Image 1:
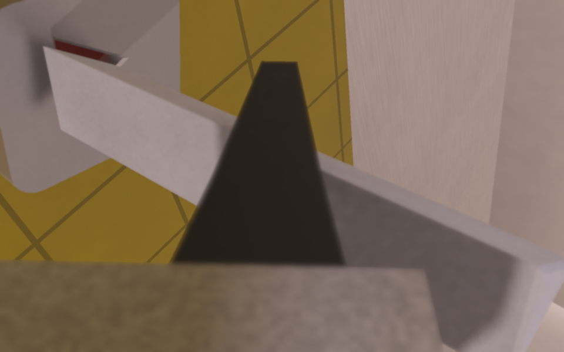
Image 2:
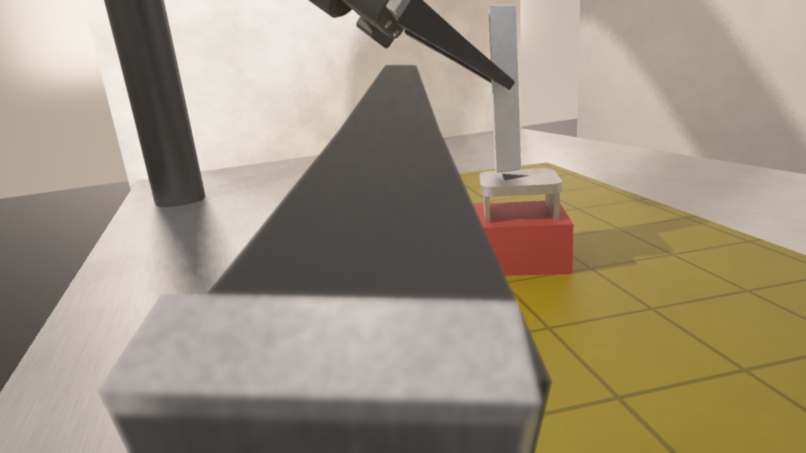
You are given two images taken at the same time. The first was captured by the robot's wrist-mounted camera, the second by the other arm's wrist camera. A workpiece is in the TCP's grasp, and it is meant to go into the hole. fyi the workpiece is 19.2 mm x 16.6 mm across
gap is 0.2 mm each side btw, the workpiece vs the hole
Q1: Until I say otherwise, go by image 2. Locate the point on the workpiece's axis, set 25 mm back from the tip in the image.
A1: (502,133)

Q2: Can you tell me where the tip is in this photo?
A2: (504,171)

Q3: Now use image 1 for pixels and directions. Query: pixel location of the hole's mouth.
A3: (83,74)

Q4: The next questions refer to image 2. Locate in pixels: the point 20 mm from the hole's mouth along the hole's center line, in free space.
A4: (511,146)

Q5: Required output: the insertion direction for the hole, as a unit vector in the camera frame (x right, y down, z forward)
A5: [0.08, 0.95, 0.31]

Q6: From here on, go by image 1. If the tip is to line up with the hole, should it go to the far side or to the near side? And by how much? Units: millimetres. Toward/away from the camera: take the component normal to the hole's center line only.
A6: Far side, 4.8 mm

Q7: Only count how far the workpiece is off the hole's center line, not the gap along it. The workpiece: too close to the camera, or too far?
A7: Too close

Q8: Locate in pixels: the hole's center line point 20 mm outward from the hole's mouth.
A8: (141,109)

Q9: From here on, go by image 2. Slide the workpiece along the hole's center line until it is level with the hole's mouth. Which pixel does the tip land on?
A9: (504,176)

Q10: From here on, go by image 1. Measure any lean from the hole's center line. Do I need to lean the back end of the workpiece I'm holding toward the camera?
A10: No.

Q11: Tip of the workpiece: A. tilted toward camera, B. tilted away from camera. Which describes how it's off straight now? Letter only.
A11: B

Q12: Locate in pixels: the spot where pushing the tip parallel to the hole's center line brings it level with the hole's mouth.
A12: (63,74)

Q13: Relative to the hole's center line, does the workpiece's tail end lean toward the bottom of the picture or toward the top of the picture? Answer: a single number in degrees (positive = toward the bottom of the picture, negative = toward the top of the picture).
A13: -4

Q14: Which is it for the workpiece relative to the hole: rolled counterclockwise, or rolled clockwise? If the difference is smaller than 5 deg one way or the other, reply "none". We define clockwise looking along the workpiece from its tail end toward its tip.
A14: none

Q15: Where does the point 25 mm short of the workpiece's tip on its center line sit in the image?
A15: (147,115)

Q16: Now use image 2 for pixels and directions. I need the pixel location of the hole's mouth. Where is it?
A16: (512,176)

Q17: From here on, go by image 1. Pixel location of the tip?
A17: (72,80)

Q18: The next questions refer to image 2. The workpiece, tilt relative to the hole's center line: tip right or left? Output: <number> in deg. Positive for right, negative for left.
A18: 1

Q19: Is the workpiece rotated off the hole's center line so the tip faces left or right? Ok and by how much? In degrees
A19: Right, 1 deg
